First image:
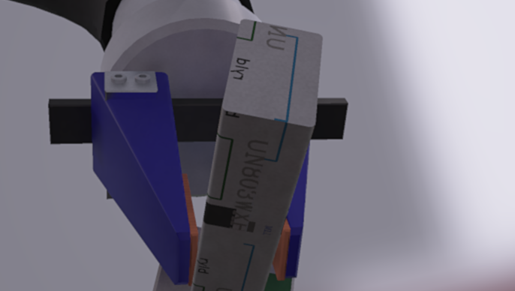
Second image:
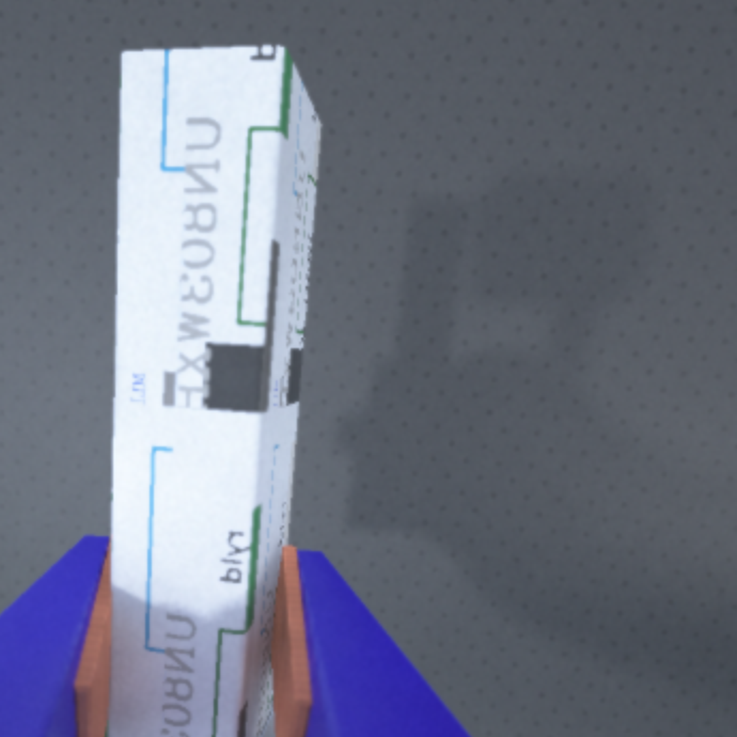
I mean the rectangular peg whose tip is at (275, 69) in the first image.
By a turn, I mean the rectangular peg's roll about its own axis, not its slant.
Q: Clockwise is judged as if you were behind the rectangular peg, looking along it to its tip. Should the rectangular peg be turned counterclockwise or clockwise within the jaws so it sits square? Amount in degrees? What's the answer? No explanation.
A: Clockwise, 15°
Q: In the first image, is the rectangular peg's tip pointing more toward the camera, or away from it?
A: Toward
